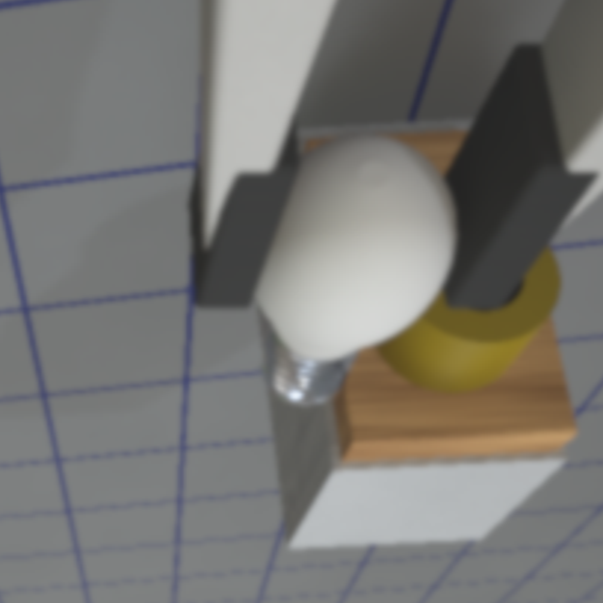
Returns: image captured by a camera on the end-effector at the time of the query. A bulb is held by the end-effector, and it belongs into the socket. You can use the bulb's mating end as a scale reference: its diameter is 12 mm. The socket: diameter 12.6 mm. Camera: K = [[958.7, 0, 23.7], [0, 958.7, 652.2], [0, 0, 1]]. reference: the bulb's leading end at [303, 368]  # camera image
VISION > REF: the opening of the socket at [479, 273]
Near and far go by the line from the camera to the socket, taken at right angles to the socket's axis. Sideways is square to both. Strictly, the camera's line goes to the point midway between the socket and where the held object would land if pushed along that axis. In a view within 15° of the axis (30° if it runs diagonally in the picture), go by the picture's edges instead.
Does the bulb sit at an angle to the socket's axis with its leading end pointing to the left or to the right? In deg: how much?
right, 2 degrees

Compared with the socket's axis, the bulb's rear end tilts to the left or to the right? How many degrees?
left, 2 degrees

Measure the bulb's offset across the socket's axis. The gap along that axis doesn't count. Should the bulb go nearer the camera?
No

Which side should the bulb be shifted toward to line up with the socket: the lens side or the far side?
the far side

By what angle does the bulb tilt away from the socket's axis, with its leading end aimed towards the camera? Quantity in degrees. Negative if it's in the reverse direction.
-3

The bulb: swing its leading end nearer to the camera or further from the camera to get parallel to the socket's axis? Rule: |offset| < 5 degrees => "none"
none

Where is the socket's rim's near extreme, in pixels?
[462, 306]

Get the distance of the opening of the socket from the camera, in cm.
16.2 cm

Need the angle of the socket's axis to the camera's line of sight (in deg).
42 degrees

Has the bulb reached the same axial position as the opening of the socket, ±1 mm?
yes

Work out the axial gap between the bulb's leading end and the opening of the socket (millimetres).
0 mm

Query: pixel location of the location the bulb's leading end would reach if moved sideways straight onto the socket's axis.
[481, 271]

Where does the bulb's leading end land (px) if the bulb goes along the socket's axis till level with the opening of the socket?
[302, 370]

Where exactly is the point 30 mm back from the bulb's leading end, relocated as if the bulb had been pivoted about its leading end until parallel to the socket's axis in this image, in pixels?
[370, 215]
